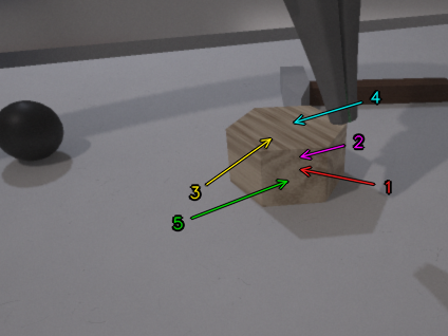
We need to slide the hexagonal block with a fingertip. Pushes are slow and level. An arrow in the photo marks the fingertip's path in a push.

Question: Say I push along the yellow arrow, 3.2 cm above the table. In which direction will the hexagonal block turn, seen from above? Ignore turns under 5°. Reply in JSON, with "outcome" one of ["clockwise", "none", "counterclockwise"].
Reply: {"outcome": "clockwise"}
